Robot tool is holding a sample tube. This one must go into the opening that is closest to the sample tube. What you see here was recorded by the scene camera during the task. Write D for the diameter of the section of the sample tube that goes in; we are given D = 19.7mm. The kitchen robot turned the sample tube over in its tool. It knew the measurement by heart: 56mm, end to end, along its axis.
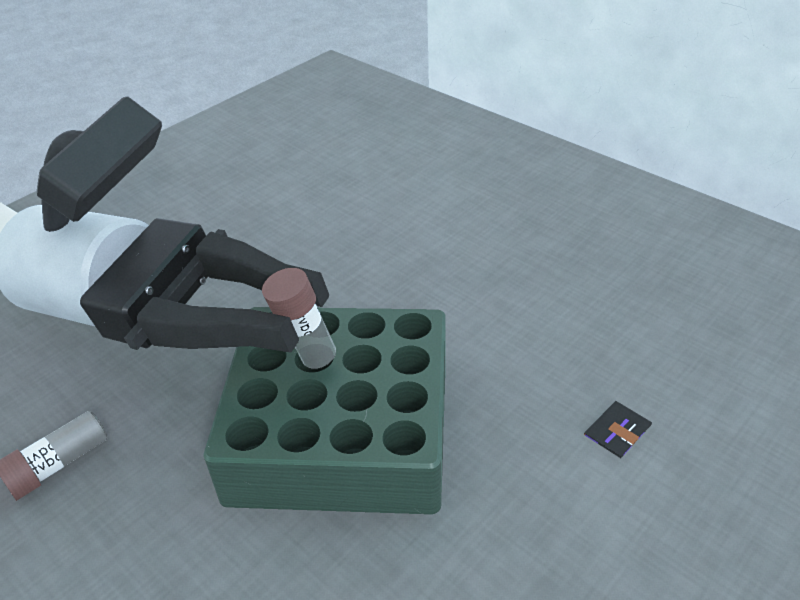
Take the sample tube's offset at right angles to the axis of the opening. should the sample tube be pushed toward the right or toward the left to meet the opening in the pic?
toward the left
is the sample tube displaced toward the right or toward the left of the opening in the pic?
toward the right
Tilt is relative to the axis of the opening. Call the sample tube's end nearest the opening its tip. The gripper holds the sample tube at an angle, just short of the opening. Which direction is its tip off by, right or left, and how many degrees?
Right, 12 degrees
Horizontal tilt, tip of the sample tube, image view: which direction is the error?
Right
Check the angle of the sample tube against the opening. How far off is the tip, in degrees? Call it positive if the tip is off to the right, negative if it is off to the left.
+12°
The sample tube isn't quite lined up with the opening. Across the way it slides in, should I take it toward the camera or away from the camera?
away
